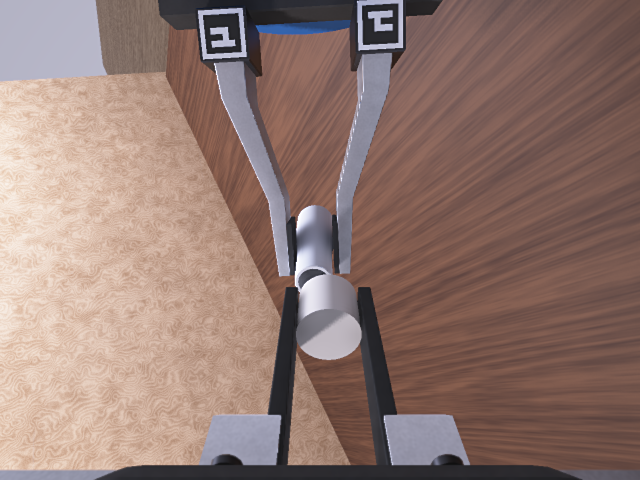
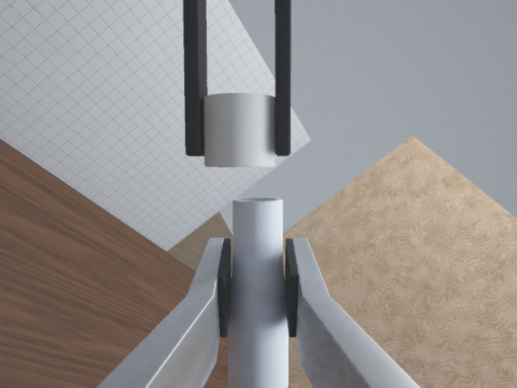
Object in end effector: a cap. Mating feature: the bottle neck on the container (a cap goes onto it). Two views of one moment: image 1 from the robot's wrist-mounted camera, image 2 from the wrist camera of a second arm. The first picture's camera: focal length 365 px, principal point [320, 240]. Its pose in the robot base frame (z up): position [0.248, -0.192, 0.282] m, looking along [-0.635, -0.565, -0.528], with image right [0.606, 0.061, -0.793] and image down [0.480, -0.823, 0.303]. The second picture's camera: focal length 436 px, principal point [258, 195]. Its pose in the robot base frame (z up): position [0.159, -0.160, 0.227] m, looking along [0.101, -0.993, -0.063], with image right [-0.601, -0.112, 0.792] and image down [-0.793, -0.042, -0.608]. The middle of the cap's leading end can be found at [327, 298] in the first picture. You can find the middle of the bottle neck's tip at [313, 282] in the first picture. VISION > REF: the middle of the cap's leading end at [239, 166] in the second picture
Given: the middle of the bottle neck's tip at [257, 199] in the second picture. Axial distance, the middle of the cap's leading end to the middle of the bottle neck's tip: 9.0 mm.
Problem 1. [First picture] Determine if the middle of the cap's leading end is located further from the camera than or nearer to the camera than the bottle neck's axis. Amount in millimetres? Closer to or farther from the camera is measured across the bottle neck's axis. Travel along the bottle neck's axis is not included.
further, 0.4 mm
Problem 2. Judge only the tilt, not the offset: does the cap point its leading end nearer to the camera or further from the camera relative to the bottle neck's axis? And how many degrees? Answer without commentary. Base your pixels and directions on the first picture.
further, 1°
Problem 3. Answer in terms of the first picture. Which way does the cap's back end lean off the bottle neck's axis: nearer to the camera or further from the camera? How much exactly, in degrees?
nearer, 1°
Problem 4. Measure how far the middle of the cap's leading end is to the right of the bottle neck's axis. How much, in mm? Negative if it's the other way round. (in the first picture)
+4.9
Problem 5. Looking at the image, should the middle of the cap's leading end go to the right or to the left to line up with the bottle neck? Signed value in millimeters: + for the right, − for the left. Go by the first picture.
-4.9
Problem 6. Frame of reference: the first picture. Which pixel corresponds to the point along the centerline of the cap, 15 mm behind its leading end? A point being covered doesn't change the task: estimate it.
[328, 327]
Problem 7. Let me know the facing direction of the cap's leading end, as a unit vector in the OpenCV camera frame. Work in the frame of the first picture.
[0.01, -0.45, 0.89]
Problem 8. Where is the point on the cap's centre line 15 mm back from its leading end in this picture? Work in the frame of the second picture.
[239, 111]
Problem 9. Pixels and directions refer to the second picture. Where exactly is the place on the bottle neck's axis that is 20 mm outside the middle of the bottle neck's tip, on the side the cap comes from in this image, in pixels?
[257, 125]
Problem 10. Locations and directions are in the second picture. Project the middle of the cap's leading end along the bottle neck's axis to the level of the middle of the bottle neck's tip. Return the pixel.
[240, 199]
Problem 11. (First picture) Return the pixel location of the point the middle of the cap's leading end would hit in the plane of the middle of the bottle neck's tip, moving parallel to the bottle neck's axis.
[327, 283]
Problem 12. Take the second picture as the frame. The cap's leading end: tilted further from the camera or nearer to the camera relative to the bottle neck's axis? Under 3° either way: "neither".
neither
